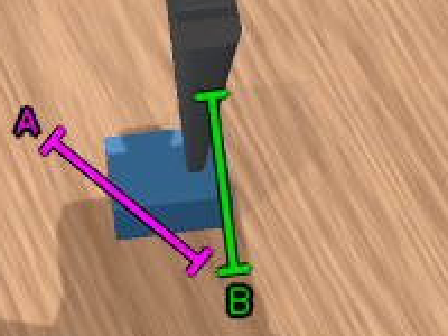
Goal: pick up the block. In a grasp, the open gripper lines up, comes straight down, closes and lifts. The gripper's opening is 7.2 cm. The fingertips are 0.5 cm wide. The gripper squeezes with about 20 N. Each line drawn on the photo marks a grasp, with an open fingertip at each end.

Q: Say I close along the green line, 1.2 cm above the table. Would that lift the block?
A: Yes.
